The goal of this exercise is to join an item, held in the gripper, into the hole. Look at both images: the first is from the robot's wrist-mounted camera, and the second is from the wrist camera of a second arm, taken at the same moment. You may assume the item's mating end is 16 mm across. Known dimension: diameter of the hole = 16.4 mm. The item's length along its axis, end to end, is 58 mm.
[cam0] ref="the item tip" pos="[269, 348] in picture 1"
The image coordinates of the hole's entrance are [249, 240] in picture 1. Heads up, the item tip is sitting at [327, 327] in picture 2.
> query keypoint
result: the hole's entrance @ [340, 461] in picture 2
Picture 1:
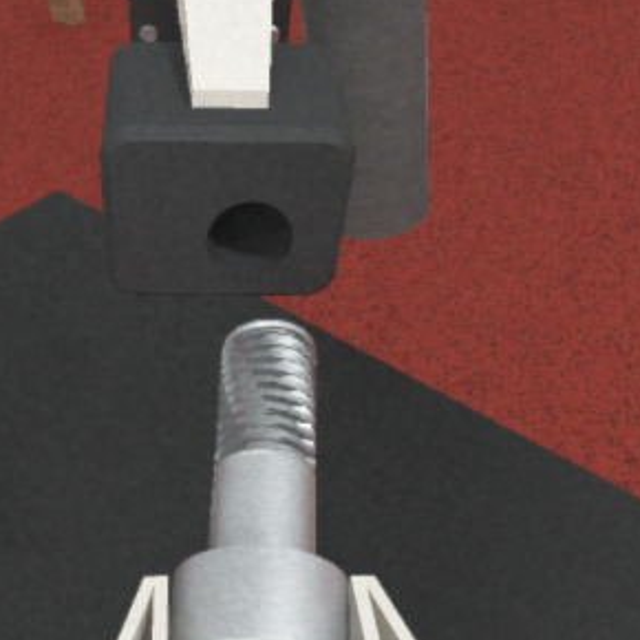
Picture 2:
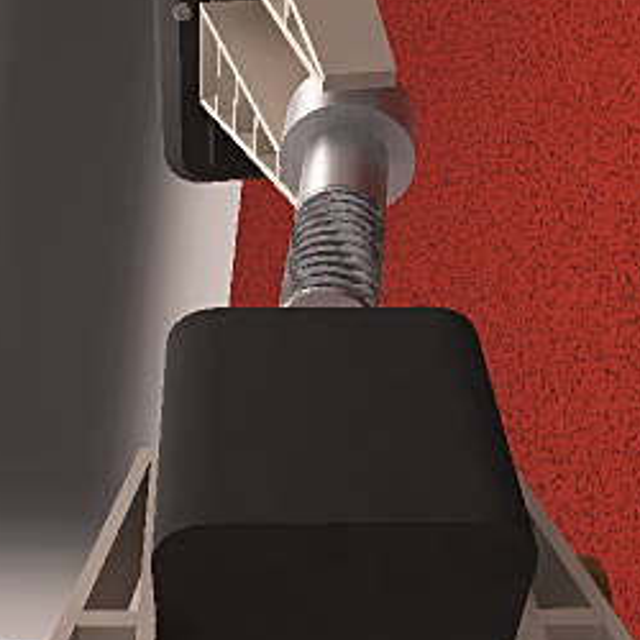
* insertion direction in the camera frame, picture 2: [0.00, 0.64, -0.77]
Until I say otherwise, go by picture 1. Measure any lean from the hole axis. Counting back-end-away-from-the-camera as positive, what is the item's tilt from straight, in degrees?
8 degrees
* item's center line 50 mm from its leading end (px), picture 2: [348, 141]
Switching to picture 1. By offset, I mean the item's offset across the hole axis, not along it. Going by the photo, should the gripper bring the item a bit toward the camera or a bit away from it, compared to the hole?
A bit toward the camera, 1 mm.
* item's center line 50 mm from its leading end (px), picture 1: [258, 628]
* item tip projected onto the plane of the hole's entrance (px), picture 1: [259, 242]
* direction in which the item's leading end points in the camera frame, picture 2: [-0.15, 0.69, -0.71]
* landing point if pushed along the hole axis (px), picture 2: [343, 471]
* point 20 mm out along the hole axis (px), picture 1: [255, 309]
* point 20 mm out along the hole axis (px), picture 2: [329, 359]
